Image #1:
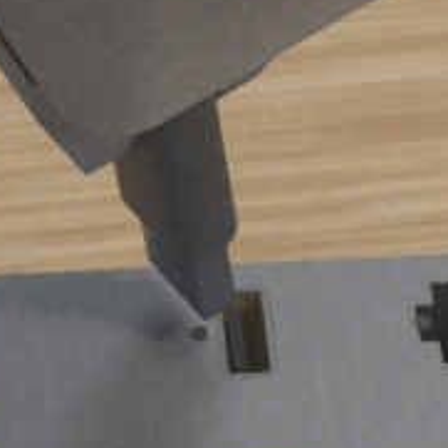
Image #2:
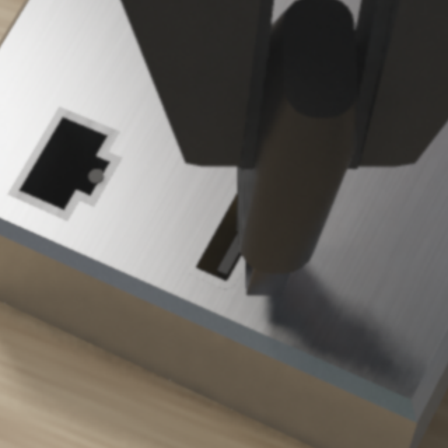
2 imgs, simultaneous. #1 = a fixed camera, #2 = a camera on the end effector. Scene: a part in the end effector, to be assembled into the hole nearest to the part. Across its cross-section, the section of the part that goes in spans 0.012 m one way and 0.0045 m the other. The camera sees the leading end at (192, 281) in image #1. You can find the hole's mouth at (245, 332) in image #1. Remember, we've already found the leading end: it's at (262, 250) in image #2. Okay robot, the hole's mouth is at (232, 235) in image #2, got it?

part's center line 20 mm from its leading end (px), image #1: (170, 162)
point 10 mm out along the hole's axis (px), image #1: (248, 272)
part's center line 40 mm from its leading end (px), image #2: (314, 73)
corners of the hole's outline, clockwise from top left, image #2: (238, 189), (271, 203), (227, 282), (194, 268)
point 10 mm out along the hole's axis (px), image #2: (228, 196)
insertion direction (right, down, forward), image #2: [0.14, 0.25, 0.96]
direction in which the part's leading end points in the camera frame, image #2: [0.00, 0.18, 0.98]
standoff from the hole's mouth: 5.8 mm
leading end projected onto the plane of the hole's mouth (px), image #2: (263, 271)
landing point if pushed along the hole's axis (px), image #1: (191, 316)

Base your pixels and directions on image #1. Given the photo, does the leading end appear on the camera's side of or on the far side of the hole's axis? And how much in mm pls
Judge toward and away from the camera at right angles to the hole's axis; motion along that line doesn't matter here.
far side, 2.0 mm

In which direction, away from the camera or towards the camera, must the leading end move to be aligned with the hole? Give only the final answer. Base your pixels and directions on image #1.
towards

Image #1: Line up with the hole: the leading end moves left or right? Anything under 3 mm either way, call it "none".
right

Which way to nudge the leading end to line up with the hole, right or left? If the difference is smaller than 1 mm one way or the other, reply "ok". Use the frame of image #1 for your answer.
right

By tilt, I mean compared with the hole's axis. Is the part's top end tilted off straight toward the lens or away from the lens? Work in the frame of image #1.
Toward the lens, 2 degrees.

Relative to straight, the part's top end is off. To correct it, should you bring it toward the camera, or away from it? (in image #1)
away

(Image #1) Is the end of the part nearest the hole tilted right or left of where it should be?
right

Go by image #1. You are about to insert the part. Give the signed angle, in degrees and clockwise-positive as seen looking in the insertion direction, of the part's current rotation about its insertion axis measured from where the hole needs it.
-28°

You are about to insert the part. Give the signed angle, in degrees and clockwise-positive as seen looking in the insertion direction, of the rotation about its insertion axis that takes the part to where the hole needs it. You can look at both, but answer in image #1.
+28°
